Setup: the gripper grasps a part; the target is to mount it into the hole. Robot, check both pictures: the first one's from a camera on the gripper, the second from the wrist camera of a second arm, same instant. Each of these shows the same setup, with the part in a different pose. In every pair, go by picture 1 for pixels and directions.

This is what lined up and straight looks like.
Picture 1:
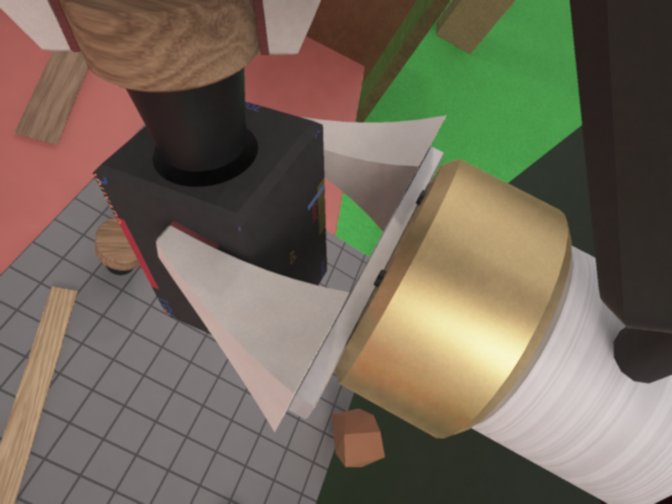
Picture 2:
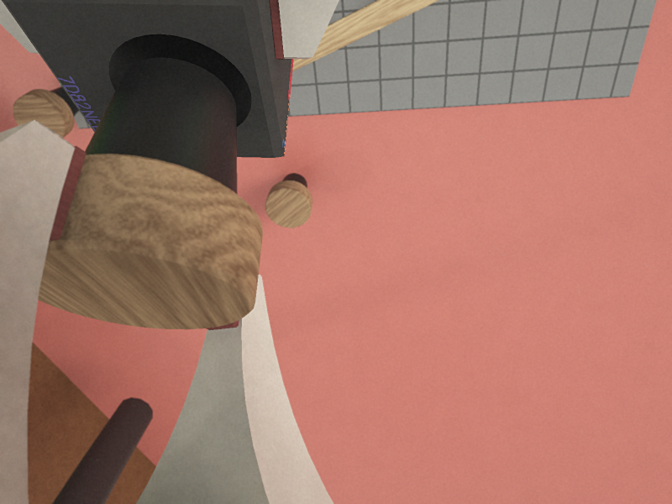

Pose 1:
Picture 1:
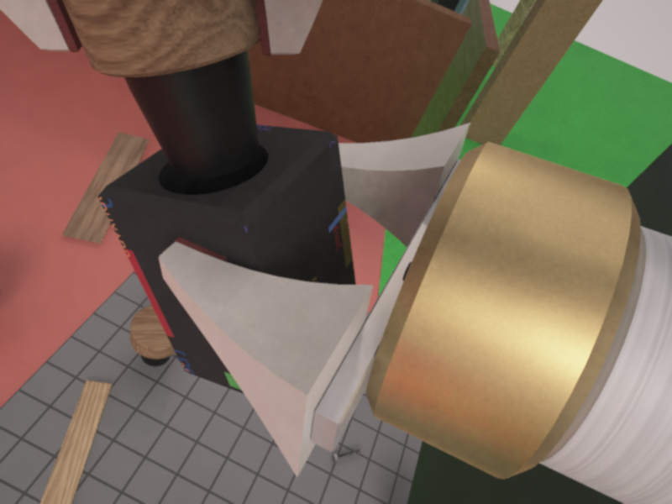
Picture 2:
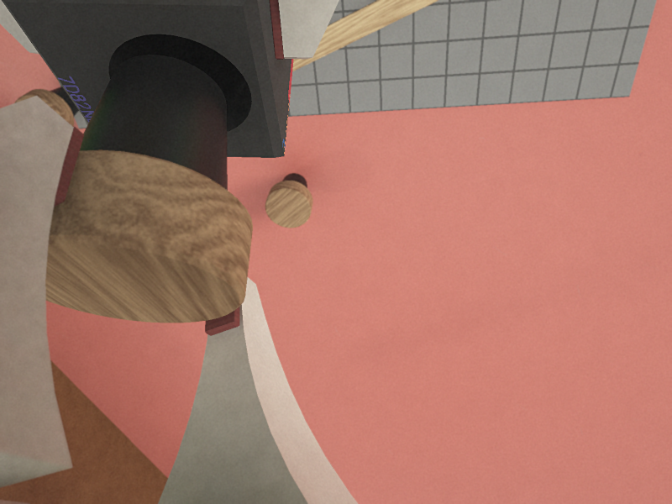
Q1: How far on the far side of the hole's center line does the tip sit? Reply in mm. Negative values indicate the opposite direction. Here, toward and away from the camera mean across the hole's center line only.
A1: +2.3
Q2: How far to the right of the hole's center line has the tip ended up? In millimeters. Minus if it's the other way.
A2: +1.3
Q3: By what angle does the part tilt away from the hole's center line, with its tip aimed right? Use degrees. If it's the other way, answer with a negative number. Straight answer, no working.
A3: +1

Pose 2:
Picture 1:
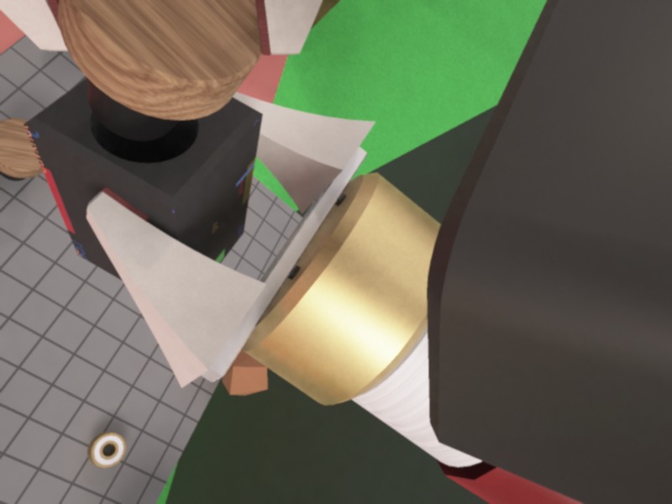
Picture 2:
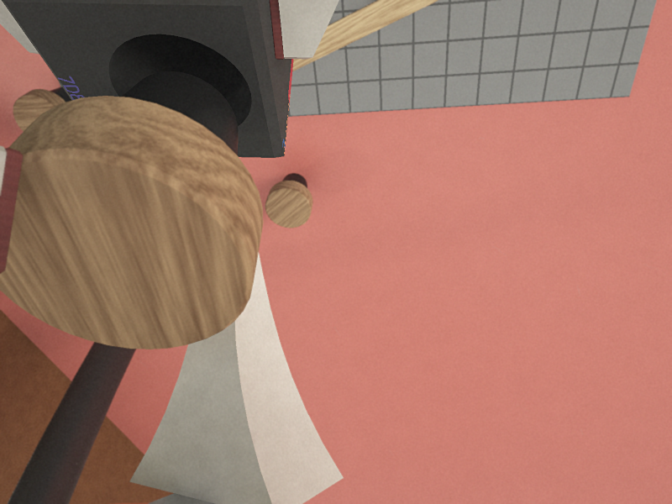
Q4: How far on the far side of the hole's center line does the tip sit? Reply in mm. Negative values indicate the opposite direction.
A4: +1.8
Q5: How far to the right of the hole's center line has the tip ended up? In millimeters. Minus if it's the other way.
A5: -2.5
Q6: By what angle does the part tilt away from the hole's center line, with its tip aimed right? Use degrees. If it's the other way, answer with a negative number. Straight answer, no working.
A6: -14
